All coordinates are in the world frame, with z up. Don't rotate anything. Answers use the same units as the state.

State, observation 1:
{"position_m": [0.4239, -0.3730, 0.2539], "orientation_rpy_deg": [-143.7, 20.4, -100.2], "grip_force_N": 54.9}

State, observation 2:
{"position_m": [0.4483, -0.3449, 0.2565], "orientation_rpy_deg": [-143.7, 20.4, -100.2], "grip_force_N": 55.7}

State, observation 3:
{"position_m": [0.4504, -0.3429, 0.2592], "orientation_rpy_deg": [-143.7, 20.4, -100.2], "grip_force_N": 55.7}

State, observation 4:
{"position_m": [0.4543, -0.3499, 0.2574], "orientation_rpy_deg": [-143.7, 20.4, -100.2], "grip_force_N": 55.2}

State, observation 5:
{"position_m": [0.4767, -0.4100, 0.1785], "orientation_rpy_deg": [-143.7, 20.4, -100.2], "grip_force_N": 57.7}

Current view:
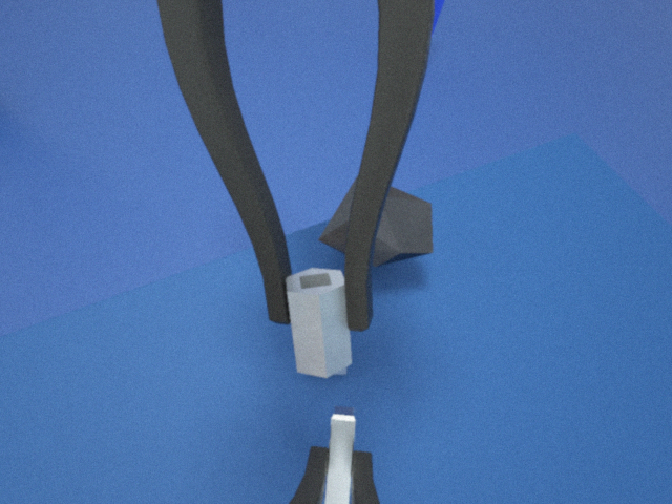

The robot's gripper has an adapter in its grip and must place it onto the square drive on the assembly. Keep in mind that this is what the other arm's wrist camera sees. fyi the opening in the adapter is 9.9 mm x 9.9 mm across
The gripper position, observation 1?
[0.4239, -0.3730, 0.2539]
